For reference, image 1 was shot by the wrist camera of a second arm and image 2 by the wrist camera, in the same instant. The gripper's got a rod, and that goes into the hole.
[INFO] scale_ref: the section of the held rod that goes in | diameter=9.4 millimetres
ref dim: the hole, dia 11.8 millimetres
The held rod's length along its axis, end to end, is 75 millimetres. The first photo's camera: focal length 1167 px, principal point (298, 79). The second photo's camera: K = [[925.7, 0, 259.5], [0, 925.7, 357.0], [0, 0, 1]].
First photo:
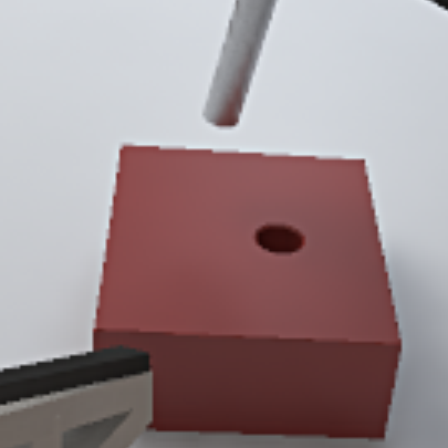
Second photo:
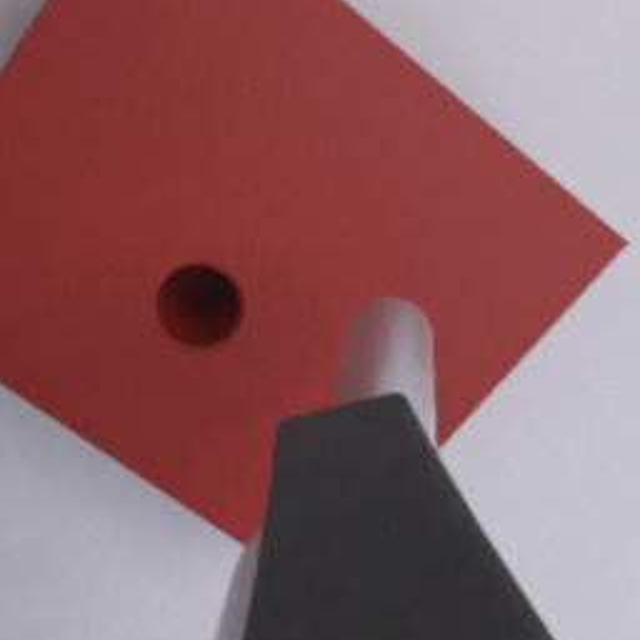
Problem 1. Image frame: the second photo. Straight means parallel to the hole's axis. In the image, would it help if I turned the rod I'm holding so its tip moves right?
No

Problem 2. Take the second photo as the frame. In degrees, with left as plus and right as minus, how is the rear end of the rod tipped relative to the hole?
+10°

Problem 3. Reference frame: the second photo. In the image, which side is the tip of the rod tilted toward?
Right

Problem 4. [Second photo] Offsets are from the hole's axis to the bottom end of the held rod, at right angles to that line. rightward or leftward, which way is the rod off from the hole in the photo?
rightward

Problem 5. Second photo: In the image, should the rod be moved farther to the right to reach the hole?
No

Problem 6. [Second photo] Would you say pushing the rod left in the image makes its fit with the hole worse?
No

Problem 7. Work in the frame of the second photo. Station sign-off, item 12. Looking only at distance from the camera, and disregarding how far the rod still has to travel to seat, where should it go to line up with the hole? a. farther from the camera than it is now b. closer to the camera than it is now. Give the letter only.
a

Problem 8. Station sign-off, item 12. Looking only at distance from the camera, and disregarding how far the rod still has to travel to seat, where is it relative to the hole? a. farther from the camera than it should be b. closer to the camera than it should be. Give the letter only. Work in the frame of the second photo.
b

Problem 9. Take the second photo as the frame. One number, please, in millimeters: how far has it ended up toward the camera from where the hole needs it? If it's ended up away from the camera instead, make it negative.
+1.3 mm

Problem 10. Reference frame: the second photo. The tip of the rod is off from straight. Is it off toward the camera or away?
toward

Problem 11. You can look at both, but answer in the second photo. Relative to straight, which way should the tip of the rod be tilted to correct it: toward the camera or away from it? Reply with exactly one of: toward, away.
away
